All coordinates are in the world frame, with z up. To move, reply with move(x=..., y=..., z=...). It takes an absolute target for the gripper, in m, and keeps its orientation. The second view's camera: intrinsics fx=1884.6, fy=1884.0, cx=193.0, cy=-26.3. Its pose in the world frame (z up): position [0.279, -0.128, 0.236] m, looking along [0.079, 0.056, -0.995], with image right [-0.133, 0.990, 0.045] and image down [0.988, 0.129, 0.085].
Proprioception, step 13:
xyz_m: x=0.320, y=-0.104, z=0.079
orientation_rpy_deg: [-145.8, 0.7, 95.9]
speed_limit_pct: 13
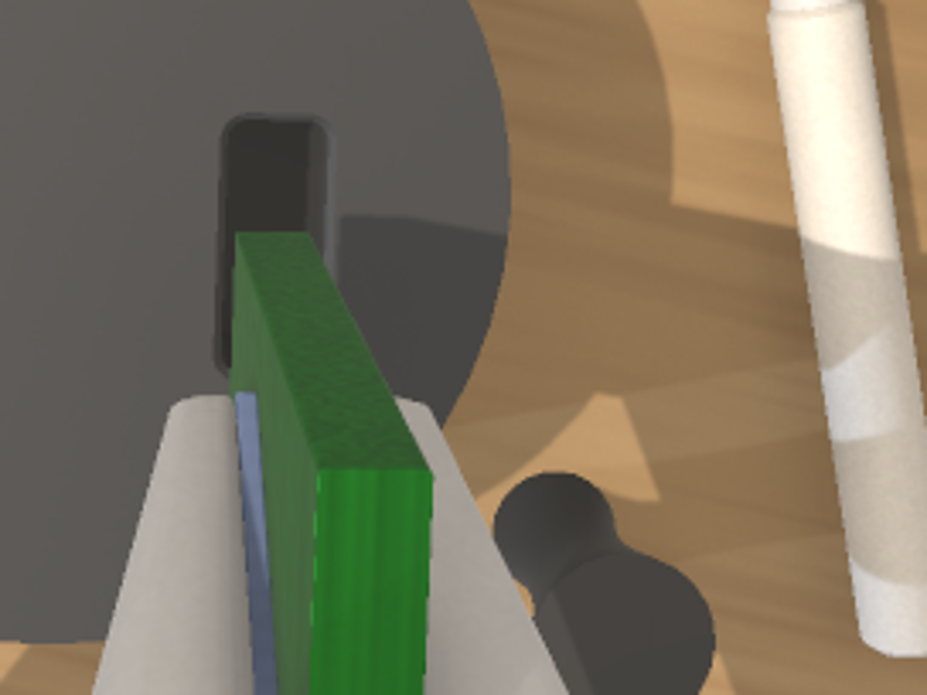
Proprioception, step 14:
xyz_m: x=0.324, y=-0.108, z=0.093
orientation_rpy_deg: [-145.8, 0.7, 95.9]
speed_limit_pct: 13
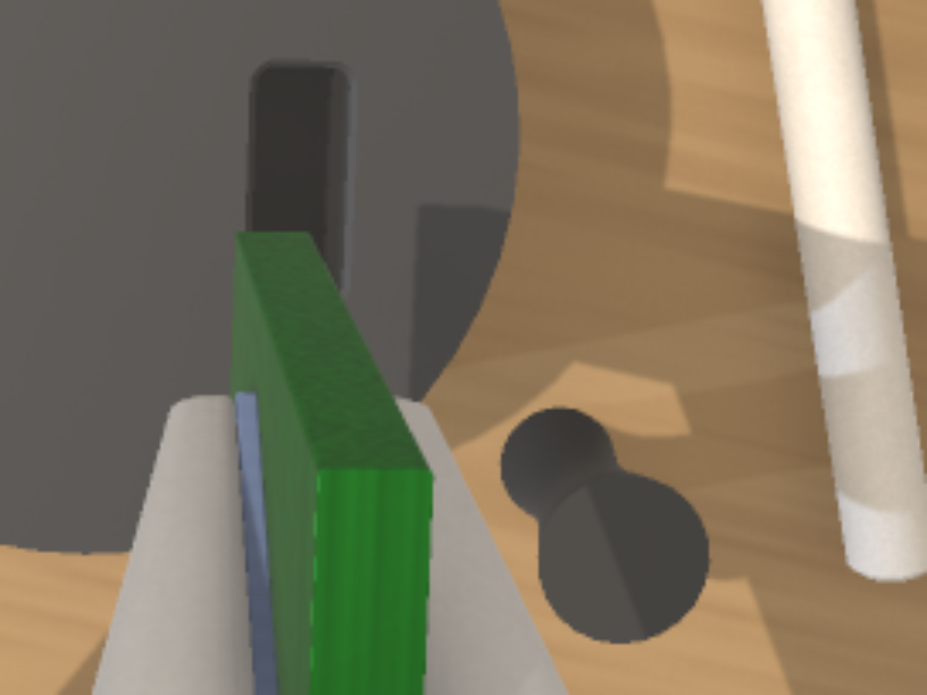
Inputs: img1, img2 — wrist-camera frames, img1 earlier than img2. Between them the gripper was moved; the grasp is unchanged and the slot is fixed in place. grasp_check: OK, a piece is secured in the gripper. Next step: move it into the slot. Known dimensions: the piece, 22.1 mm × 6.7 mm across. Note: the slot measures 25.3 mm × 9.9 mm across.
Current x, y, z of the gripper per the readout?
x=0.324, y=-0.108, z=0.093
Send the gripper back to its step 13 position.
move(x=0.320, y=-0.104, z=0.079)
